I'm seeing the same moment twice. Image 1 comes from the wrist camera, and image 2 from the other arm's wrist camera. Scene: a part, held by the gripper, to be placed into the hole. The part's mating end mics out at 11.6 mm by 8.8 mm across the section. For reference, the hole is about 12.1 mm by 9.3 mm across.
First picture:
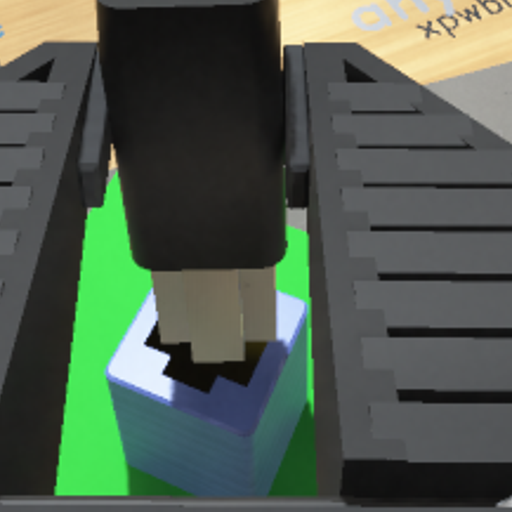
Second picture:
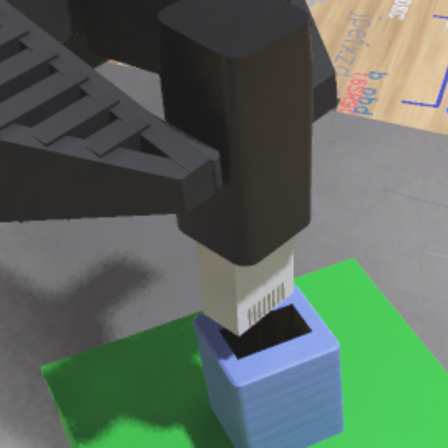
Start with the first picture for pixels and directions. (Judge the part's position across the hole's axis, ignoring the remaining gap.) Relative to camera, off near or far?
Near
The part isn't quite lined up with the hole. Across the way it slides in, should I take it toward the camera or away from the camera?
away
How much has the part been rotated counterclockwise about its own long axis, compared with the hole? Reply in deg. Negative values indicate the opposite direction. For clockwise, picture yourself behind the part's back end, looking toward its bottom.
24
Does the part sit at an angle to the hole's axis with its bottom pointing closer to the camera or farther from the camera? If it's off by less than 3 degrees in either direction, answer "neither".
Closer
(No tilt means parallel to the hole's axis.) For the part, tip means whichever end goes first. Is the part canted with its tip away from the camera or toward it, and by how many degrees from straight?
Tip toward the camera, 5°
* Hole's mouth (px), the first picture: [208, 337]
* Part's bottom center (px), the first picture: [220, 315]
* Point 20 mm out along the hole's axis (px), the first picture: [197, 224]
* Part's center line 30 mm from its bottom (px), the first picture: [199, 98]
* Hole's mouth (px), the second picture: [265, 330]
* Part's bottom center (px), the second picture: [249, 304]
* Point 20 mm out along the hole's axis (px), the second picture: [251, 224]
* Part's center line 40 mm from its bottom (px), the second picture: [236, 56]
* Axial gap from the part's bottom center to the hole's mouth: 6 mm
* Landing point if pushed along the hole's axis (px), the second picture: [253, 333]
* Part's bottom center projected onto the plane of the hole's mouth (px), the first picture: [223, 345]
